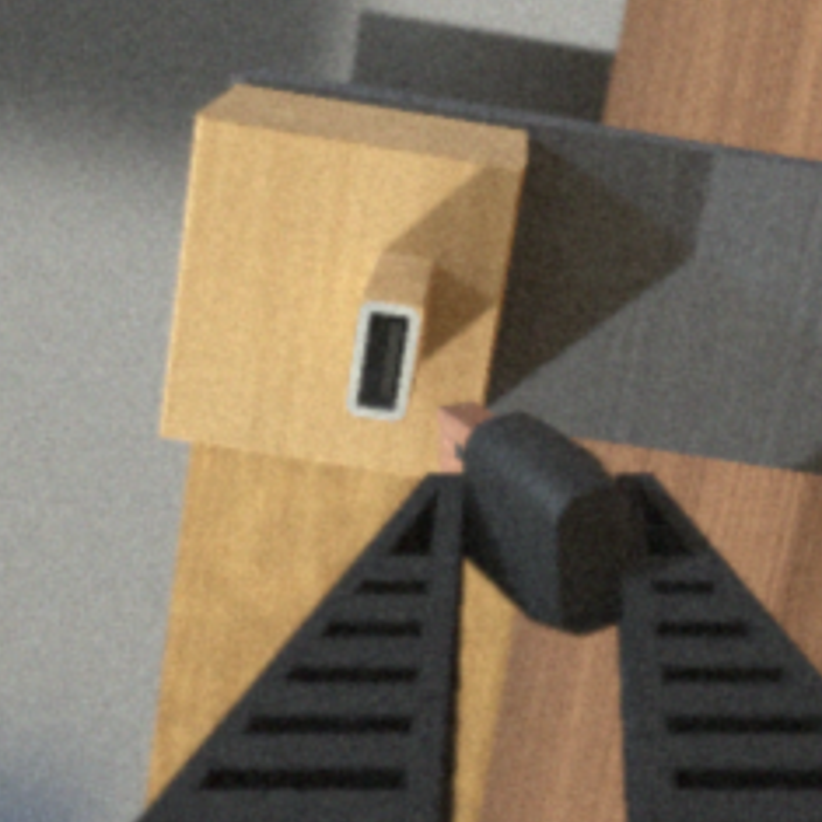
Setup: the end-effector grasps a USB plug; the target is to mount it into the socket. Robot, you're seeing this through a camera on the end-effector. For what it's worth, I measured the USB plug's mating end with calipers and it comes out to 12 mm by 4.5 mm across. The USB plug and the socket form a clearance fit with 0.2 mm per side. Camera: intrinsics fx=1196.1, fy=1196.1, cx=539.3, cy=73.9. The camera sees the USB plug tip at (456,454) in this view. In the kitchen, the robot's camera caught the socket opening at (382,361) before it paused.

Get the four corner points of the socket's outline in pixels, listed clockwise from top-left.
(369,309), (410,316), (395,412), (355,406)
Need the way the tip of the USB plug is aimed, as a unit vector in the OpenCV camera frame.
[-0.47, -0.04, 0.88]
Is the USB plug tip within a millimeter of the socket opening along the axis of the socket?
no
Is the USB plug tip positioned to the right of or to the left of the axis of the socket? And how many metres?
0.0108 m right
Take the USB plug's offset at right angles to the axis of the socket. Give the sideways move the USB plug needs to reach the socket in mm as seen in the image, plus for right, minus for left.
-10.8 mm
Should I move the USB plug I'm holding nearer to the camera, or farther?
I should move it nearer.
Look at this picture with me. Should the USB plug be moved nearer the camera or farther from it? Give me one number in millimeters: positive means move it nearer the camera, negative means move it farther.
+5.3 mm
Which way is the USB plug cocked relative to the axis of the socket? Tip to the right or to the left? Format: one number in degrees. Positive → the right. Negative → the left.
-26
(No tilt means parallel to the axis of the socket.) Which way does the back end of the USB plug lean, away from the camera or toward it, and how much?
Toward the camera, 14 degrees.
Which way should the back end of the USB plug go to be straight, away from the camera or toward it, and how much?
Away from the camera, 14 degrees.
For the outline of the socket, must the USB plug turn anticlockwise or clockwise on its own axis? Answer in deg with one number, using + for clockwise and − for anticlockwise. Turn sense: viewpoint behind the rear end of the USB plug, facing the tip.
10
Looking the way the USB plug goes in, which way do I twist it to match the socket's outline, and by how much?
Clockwise, 10°
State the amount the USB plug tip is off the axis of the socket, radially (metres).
0.0120
